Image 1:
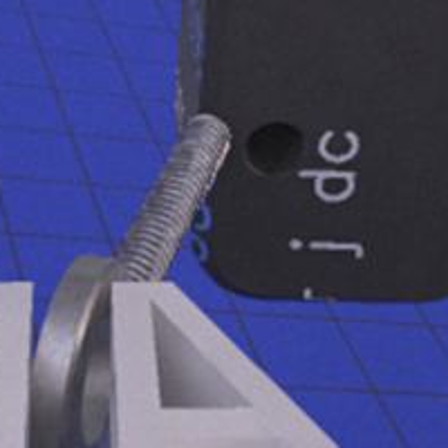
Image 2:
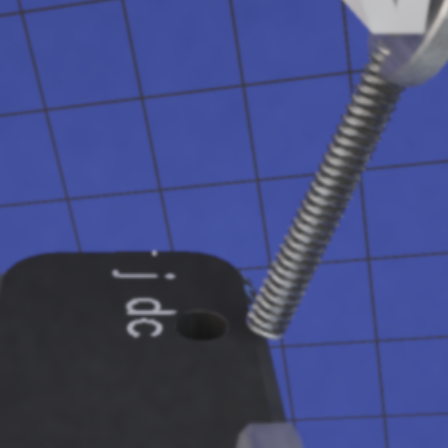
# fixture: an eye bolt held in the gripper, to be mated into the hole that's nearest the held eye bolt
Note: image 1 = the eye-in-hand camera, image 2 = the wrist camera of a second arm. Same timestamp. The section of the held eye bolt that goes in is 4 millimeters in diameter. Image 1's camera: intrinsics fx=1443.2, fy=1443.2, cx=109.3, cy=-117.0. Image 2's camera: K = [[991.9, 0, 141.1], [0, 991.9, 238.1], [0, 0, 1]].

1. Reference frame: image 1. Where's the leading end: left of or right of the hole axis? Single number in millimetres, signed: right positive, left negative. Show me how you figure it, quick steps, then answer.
Leading end at x=208, y=134, hole at x=275, y=149
Gap along the axis ≈ 0.7 mm
Pushed straight in, it lands at x=207, y=130
Its miss has a component of 62.0 px left
Scale that way ≈ 11.91 px/mm
Offset = 62.0 / 11.91 = 5.2 mm
=> -5.2
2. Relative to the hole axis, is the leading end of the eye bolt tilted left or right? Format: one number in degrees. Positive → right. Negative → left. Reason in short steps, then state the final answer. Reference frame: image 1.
Leading end at x=208, y=134
30 mm back along its center line: x=98, y=346
If it were straight, that would be at x=249, y=368
The difference has a component of 144.2 px left
At about 15.55 px/mm, that's 144.2 / 15.55 = 9.3 mm
Its rear end leans asin(9.3 / 30) = 18° that way, so its leading end points right
=> 18
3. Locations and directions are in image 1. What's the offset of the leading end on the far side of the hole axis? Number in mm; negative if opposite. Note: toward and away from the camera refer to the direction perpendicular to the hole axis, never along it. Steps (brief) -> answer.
Image 1: leading end at x=208, y=134, hole at x=275, y=149
Image 2: leading end at x=264, y=327, hole at x=200, y=324
Let g be the gap along the axis, d the offset away from image 1's camera, and s the offset to the right in image 1
s ≈ -5.2 mm
In image 1 it looks -2.5 mm out along the axis: 0.51 g + 0.86 d + 0.04 s = -2.5
In image 2 it looks 0.0 mm out along the axis: 0.84 g + 0.51 d - 0.19 s = 0.0
Solving: g = 0.7 mm, d = -3.1 mm
=> -3.1
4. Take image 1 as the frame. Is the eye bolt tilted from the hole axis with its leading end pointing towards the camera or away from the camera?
Away
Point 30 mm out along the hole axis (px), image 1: x=336, y=384
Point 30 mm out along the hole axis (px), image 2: x=212, y=12
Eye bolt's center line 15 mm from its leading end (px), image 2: x=330, y=190
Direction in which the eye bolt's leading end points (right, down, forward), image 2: [-0.33, 0.83, 0.45]
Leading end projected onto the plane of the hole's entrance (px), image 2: x=264, y=334
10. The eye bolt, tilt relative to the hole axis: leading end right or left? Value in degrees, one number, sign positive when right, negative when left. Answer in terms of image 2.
-19
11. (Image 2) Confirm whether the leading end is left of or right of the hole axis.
Right
